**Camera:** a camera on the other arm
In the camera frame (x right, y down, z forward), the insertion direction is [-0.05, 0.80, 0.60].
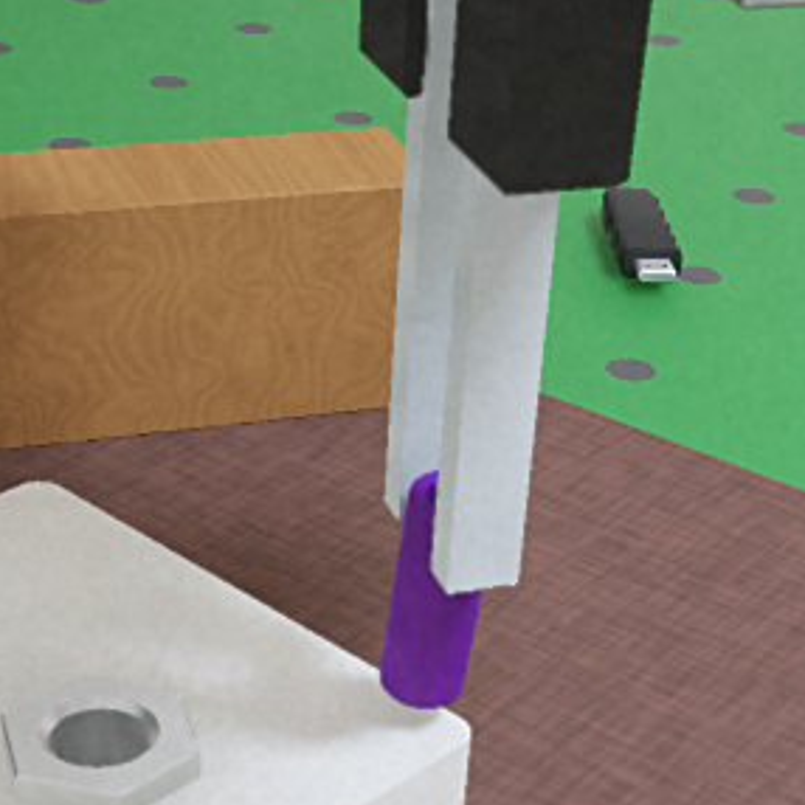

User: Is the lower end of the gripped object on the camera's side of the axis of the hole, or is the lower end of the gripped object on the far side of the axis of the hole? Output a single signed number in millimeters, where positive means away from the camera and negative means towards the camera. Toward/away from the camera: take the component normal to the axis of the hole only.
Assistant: 12
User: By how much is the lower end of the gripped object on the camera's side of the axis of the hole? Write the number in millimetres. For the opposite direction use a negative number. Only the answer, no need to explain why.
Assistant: -12
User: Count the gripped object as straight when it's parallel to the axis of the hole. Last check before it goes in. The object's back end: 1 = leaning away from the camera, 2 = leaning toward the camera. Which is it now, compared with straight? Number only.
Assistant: 2
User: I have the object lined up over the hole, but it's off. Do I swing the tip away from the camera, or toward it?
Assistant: Toward the camera.
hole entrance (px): [99, 731]
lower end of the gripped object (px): [421, 679]
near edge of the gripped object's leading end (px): [422, 709]
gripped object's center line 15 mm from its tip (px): [436, 597]
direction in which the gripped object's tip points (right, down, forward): [-0.12, 0.70, 0.71]
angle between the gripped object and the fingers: 10°
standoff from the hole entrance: 1 mm
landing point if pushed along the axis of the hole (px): [421, 686]
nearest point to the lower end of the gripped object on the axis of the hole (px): [99, 724]
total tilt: 10°
